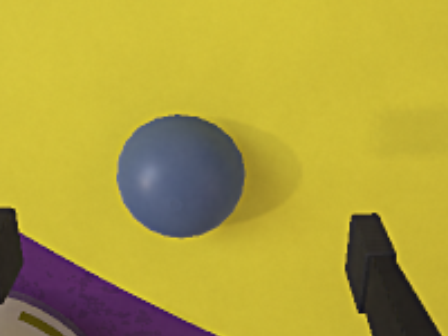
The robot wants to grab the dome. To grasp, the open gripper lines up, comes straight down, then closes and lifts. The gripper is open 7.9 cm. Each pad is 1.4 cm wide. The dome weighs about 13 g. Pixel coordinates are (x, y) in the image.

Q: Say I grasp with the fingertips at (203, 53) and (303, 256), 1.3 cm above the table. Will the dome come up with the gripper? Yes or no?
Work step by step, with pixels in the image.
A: Way in: clear.
Between the pads: nothing. They close 0.3 cm to the side of it.
Answer: No
